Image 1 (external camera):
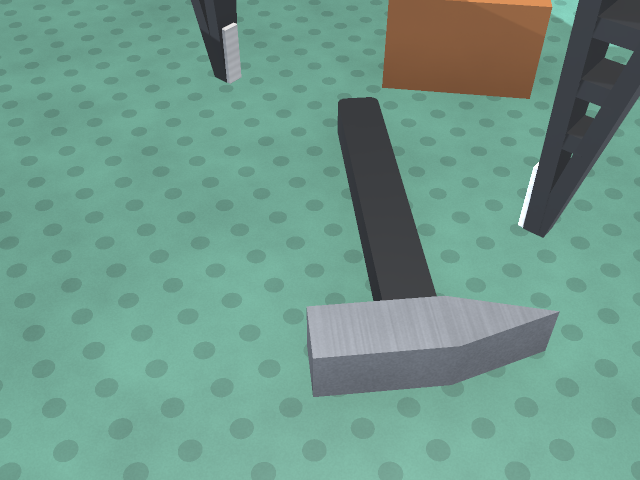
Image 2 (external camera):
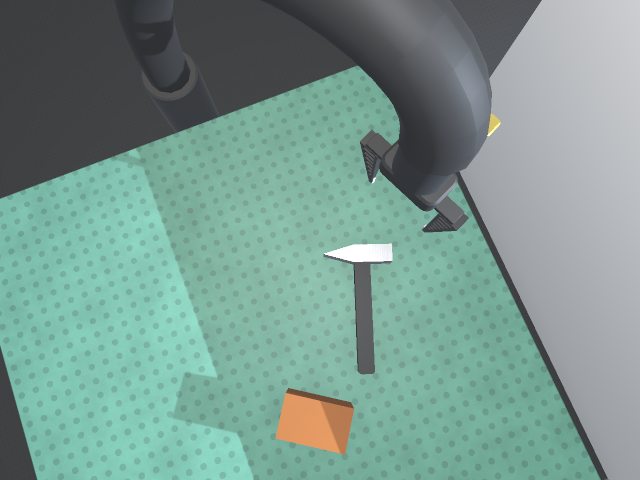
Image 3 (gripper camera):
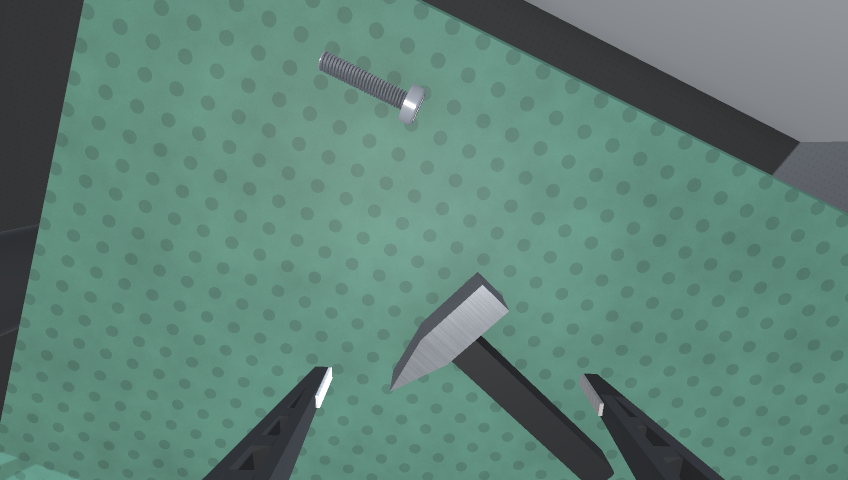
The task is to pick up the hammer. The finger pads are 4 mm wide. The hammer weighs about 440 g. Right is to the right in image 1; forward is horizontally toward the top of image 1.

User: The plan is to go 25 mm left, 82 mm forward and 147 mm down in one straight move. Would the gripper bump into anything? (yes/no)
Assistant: yes
